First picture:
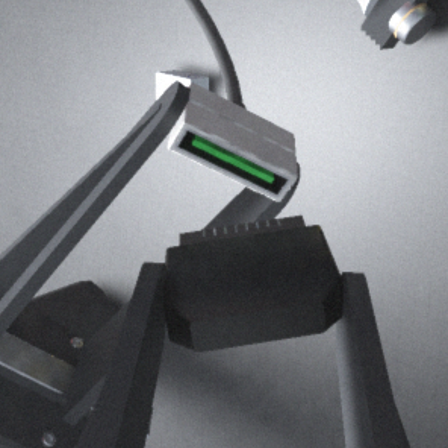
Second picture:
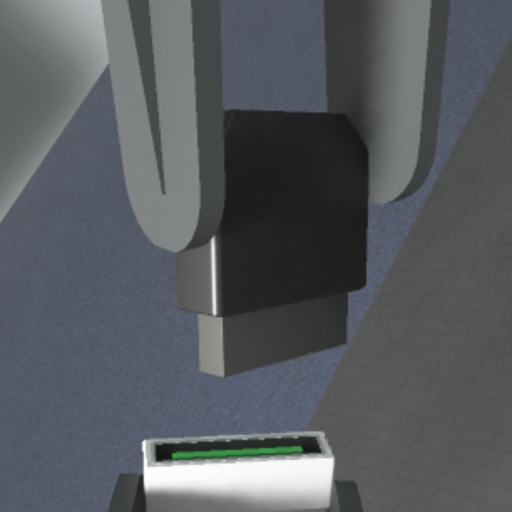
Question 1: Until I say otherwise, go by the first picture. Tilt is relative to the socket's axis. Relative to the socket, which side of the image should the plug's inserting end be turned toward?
Right

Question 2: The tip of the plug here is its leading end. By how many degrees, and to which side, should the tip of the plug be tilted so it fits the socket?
5° to the right

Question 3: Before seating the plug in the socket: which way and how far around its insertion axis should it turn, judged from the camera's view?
clockwise 37°

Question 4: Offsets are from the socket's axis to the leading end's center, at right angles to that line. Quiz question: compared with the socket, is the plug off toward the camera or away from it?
Away from it

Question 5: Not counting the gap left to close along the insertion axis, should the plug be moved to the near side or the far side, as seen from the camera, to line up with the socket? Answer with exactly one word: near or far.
near

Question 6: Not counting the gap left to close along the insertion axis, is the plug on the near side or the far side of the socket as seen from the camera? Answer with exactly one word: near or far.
far

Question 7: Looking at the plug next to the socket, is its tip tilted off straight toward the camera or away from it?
Its tip is tilted off away from the camera.

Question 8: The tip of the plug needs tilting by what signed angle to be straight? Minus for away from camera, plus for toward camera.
+11°

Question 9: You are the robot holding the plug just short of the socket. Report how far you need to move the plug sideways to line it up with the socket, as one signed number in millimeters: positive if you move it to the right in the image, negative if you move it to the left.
-2.9 mm

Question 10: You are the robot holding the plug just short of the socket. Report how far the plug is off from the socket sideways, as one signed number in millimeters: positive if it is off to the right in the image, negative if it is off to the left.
+2.9 mm

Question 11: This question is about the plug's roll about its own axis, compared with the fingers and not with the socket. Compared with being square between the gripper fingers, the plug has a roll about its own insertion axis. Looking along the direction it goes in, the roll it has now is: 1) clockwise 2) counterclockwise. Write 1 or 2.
2

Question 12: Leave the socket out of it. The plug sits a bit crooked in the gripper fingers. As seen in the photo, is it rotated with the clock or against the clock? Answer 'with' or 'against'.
against
